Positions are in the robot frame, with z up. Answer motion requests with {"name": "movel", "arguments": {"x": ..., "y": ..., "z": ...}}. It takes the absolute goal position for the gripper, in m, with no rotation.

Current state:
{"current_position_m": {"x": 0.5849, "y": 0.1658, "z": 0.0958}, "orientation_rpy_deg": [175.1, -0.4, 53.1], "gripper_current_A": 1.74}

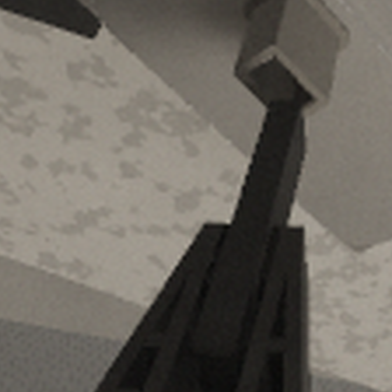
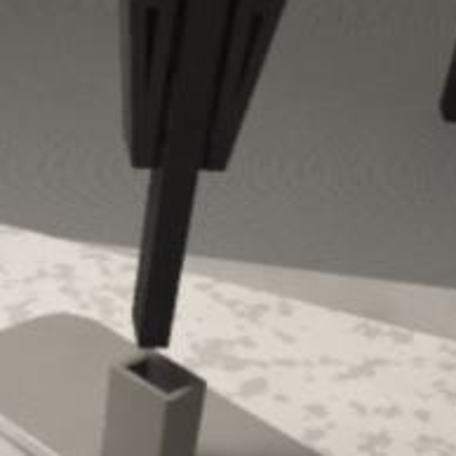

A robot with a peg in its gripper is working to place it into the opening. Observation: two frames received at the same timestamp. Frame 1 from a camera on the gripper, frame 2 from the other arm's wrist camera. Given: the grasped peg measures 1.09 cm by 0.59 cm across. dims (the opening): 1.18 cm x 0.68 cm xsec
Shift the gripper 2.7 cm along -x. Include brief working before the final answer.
Now at {"x": 0.5849, "y": 0.1658, "z": 0.0958}
Move by {"x": -0.0270, "y": 0.0000, "z": 0.0000}
x: 0.5849 - 0.0270 = 0.5579
y: 0.1658 + 0.0000 = 0.1658
z: 0.0958 + 0.0000 = 0.0958
Answer: {"name": "movel", "arguments": {"x": 0.5579, "y": 0.1658, "z": 0.0958}}

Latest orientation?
[175.1, -0.4, 53.1]

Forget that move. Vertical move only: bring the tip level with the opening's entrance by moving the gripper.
{"name": "movel", "arguments": {"x": 0.5849, "y": 0.1658, "z": 0.0891}}
